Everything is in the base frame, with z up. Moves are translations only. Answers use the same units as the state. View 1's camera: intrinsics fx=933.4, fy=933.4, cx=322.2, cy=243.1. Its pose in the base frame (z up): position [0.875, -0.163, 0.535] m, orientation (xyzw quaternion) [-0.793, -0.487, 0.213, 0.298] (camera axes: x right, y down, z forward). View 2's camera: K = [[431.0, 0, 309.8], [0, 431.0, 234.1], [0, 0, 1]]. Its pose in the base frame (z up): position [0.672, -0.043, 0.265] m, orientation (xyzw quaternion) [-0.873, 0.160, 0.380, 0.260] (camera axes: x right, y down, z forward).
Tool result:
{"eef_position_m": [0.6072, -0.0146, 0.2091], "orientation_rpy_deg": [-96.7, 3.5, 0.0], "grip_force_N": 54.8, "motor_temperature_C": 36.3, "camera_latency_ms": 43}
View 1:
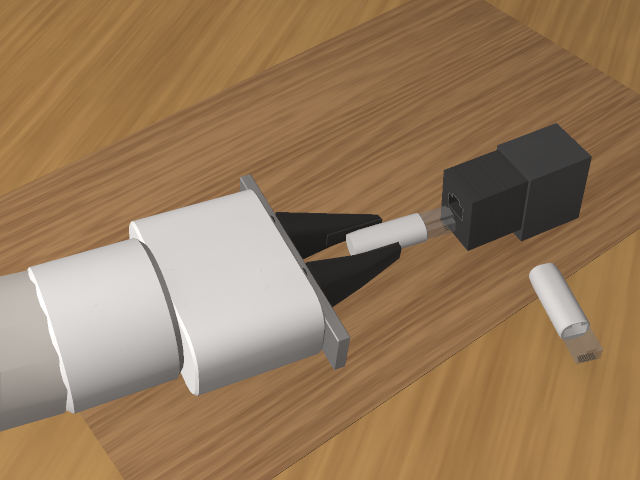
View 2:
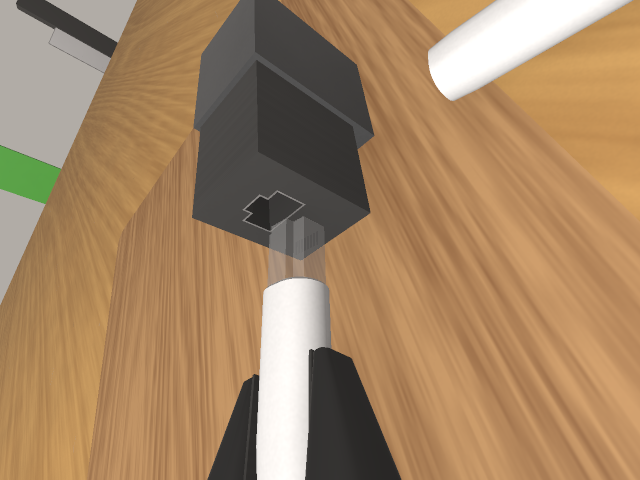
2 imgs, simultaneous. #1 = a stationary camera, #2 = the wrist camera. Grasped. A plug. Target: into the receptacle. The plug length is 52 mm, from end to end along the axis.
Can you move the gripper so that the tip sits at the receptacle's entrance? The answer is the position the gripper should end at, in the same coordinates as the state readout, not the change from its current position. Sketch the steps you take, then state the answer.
Now at [0.6072, -0.0146, 0.2091]
Move by [-0.0002, 0.0024, 0.0065]
x: 0.6072 - 0.0002 = 0.6070
y: -0.0146 + 0.0024 = -0.0122
z: 0.2091 + 0.0065 = 0.2156
Answer: [0.6070, -0.0122, 0.2156]
